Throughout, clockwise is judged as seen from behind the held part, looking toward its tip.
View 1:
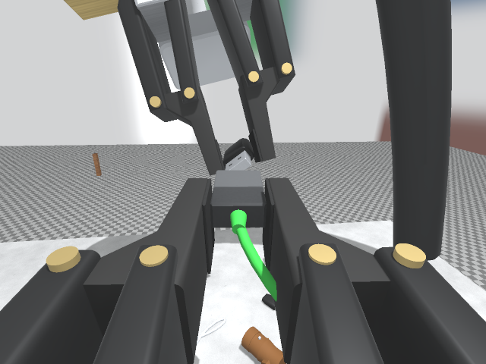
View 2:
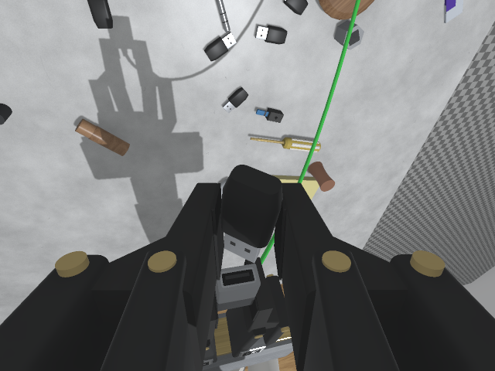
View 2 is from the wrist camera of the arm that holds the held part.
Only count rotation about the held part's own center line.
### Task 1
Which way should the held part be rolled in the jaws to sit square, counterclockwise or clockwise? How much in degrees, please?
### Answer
Counterclockwise, 25°
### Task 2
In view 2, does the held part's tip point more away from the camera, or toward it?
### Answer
Away
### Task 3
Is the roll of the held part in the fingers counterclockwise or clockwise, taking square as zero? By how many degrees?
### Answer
Clockwise, 25°
